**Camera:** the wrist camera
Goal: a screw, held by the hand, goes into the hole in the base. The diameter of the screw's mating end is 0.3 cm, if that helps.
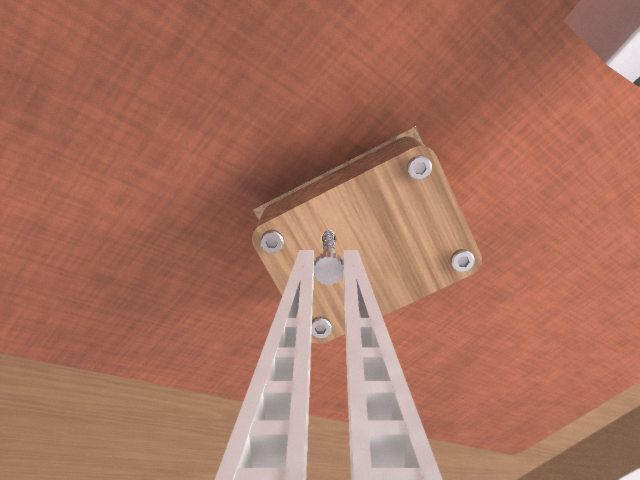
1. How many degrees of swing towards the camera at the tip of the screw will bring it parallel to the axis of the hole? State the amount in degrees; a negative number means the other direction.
-6

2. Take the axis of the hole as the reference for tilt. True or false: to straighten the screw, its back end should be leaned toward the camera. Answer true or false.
true
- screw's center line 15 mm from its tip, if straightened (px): [328, 251]

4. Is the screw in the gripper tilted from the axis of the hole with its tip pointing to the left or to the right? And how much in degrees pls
0°

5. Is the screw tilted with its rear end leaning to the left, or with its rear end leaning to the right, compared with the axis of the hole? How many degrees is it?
0°
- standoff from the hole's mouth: 0.0067 m
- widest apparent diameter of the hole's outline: 13 px
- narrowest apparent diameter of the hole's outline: 13 px
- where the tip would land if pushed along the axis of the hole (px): [328, 228]
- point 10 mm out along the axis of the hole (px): [328, 249]
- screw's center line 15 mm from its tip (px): [328, 257]
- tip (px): [328, 234]

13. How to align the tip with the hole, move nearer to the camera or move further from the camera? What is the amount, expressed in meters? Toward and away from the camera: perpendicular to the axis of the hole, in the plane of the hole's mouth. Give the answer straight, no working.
further, 0.0031 m

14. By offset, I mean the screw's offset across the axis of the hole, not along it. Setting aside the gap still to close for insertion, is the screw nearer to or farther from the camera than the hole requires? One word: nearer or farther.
nearer
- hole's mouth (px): [328, 239]
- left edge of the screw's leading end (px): [323, 234]
